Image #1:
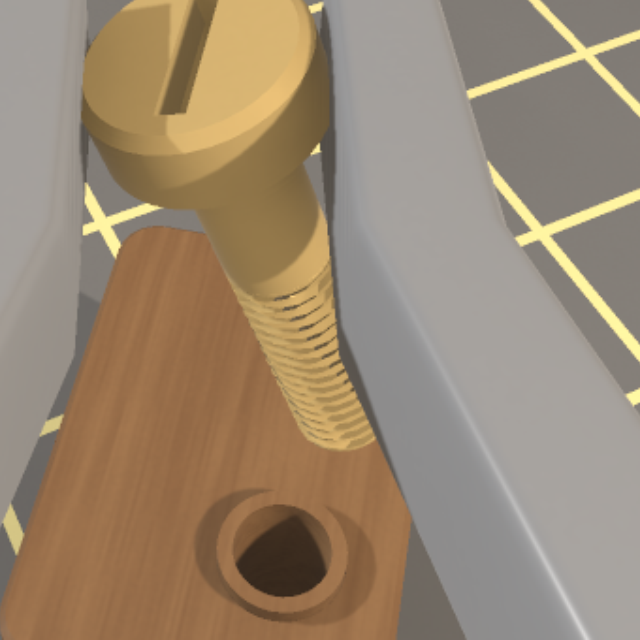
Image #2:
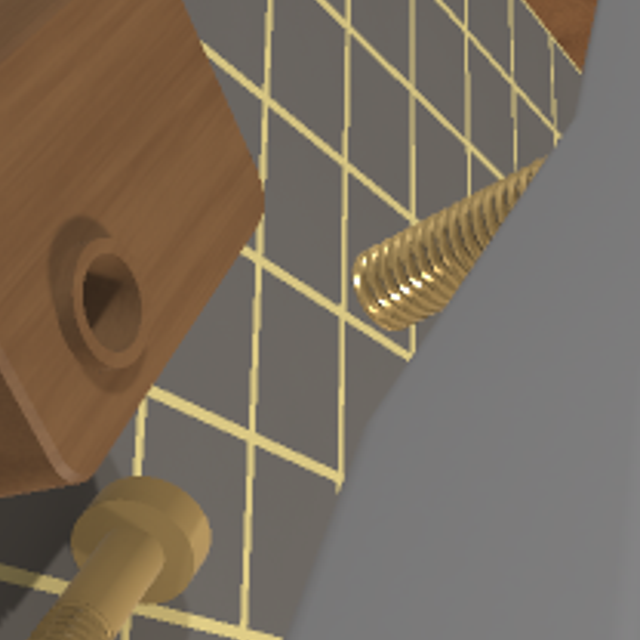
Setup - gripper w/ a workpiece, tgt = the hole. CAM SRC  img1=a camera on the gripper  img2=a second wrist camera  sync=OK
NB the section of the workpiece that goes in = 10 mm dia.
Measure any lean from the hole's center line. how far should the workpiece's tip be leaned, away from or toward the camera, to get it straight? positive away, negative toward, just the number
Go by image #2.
-11.7°

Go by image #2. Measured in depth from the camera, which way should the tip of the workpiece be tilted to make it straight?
Toward the camera

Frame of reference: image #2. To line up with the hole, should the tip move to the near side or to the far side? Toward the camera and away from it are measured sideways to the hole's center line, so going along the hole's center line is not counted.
near side

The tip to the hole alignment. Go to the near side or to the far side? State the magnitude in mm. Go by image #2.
near side, 2 mm

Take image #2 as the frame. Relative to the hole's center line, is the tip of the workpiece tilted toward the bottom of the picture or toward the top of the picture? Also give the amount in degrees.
down, 13.6°

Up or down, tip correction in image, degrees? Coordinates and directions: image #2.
Up 13.6°
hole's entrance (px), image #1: [282, 549]
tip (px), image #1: [346, 408]
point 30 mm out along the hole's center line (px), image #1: [296, 399]
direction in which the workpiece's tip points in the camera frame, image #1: [0.31, 0.69, 0.66]
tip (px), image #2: [381, 291]
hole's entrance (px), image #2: [113, 302]
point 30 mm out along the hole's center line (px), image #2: [361, 253]
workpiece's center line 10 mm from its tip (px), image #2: [451, 255]
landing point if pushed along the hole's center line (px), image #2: [130, 339]
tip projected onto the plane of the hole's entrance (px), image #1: [325, 560]
